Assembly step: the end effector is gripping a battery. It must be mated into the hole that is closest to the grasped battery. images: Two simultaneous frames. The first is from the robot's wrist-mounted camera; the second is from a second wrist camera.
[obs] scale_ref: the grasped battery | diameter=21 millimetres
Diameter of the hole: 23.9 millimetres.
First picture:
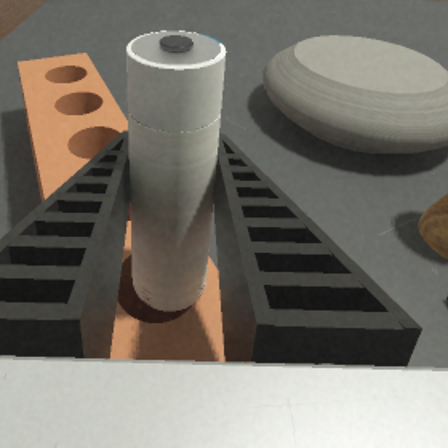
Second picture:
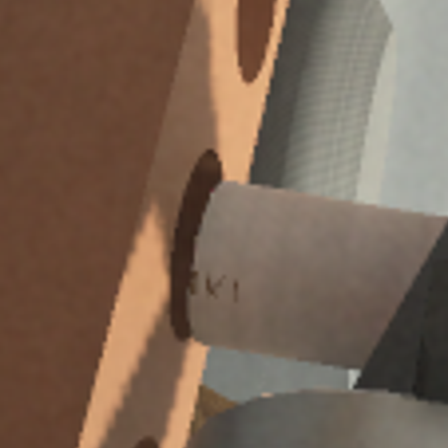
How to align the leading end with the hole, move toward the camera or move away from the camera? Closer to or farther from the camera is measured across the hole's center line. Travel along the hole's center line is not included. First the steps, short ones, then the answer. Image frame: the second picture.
The second picture: leading end at [211, 262], hole at [198, 245]
The first picture: leading end at [169, 276], hole at [156, 281]
Let g be the gap along the axis, d the offset away from the second picture's camera, and s the offset downward in the second picture
s ≈ 1.7 mm
In the second picture it looks 1.8 mm out along the axis: 0.97 g + 0.24 d = 1.8
In the first picture it looks 3.6 mm across the axis (right is positive): 0.78 d + 0.63 s = 3.6
Solving: g = 1.1 mm, d = 3.2 mm
So: toward
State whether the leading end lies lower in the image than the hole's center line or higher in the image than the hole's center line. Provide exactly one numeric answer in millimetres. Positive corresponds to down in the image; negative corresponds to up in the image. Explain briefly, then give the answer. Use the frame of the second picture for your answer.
Leading end at [211, 262], hole at [198, 245]
Gap along the axis ≈ 1.1 mm
Pushed straight in, it lands at [202, 260]
Its miss has a component of 13.8 px down in the image
Scale that way ≈ 8.01 px/mm
Offset = 13.8 / 8.01 = 1.7 mm
So: 1.7
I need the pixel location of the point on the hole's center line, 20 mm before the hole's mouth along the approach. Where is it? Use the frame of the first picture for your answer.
[157, 228]
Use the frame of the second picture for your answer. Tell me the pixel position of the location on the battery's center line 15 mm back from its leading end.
[329, 281]
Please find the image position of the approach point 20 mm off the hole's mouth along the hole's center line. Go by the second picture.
[360, 273]
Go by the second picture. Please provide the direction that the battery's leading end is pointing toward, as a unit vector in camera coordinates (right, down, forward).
[-0.99, -0.17, -0.01]
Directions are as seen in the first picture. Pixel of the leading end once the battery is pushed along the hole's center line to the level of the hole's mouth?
[169, 278]
